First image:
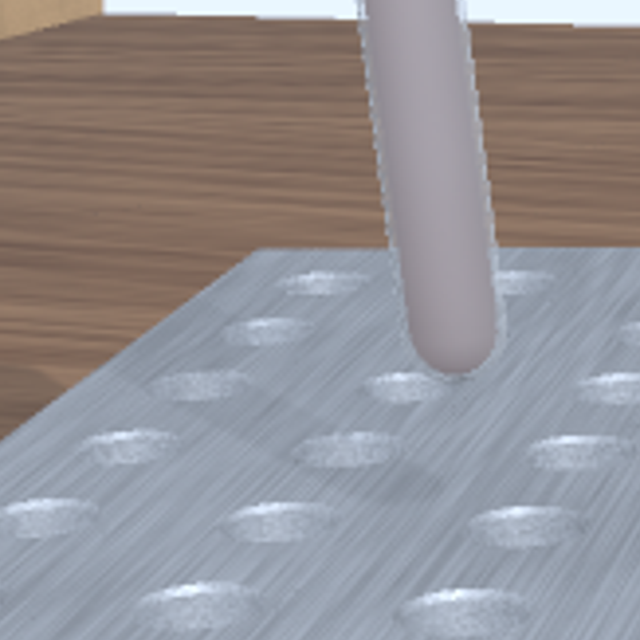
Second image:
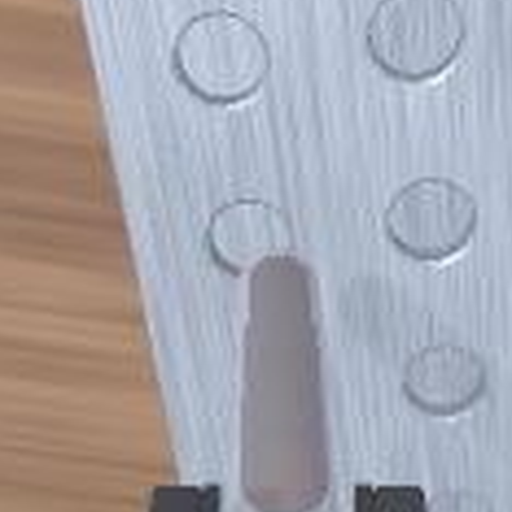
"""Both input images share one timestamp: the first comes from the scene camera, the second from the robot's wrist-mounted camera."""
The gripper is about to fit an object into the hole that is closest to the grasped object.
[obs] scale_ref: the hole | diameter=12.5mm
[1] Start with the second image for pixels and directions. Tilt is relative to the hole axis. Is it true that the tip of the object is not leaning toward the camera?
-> Yes
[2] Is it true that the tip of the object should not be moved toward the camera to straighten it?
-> No
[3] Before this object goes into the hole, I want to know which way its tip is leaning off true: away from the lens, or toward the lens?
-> Away from the lens
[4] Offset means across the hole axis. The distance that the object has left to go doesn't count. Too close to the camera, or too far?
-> Too close.
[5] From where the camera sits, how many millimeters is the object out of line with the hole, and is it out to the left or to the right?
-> 4.9 mm, to the right
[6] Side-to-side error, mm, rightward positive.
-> 4.9 mm
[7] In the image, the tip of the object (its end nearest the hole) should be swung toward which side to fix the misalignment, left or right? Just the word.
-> right
